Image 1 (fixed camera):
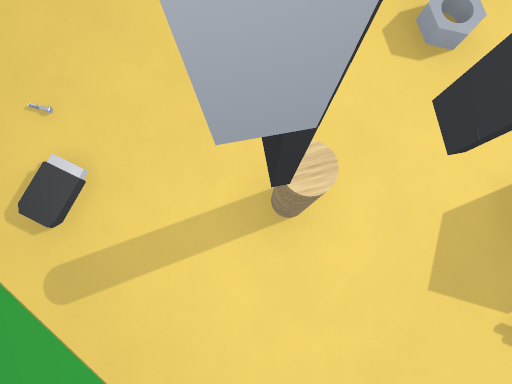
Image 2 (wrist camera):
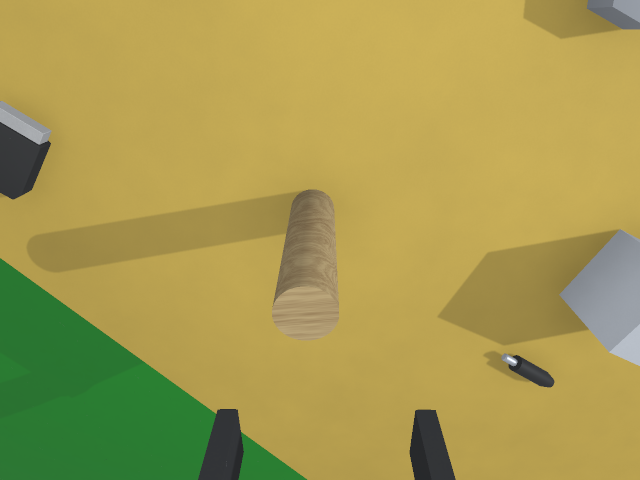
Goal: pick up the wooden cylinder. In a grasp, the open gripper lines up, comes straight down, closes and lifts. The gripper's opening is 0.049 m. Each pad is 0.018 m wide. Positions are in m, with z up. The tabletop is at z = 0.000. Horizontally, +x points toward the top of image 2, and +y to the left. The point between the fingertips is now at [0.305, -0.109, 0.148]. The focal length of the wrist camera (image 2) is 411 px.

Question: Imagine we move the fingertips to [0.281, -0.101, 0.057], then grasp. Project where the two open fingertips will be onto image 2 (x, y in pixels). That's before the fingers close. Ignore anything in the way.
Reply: [262, 305] and [358, 305]

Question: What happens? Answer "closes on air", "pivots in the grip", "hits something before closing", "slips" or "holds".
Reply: closes on air
